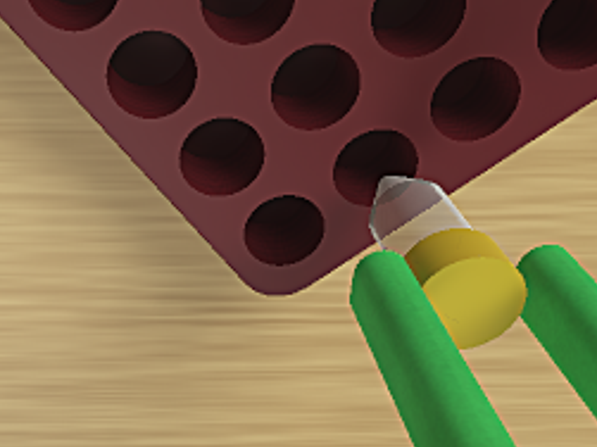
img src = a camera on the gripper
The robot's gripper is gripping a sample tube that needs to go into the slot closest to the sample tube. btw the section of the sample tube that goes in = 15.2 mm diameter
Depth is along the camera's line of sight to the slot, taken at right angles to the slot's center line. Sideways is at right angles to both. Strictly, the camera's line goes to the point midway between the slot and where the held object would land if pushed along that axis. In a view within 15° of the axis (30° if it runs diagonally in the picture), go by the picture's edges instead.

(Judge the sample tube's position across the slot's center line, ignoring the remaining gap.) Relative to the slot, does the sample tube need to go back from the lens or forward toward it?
Forward toward the lens, 1.5 mm.
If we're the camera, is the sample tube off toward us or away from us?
away from us
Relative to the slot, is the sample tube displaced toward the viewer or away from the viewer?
Away from the viewer
